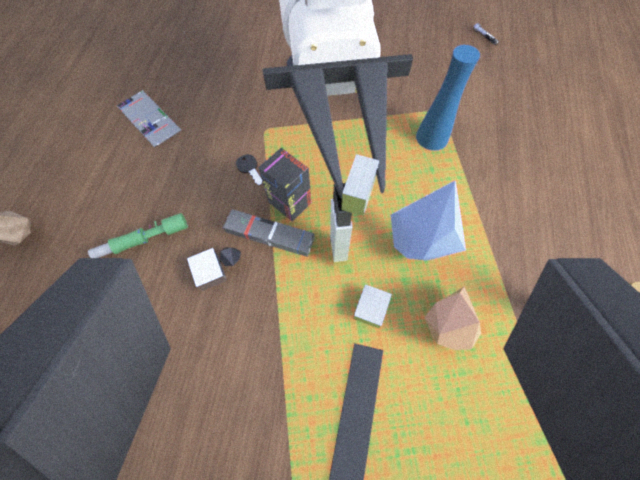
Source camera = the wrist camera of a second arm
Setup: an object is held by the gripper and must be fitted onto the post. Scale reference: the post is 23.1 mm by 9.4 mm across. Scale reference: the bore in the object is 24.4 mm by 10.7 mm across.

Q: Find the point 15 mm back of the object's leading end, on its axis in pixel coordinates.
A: (360, 183)
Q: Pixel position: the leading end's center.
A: (358, 194)
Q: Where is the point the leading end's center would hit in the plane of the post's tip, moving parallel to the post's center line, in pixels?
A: (358, 196)
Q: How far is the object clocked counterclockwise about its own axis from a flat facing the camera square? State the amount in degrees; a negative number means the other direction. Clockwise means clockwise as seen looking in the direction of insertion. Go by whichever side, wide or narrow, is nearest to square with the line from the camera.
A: -10
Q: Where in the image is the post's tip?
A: (342, 197)
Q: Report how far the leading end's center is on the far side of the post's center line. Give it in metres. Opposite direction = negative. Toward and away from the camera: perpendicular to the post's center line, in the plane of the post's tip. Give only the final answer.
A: 0.002
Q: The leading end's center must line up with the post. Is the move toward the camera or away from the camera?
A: toward
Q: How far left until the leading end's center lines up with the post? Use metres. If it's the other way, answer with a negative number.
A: 0.011
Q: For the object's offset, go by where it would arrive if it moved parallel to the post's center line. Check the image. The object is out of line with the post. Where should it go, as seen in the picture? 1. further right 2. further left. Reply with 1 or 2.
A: 2
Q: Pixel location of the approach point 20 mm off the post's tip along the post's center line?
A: (344, 181)
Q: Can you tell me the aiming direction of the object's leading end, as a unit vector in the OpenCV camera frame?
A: [0.03, 0.34, 0.94]
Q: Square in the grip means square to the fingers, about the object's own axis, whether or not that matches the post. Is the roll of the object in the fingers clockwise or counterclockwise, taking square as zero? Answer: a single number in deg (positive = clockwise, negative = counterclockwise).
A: 26
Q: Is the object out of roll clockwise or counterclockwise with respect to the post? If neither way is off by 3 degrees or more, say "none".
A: clockwise
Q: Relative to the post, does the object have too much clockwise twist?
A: Yes.
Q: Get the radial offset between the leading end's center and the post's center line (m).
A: 0.011 m
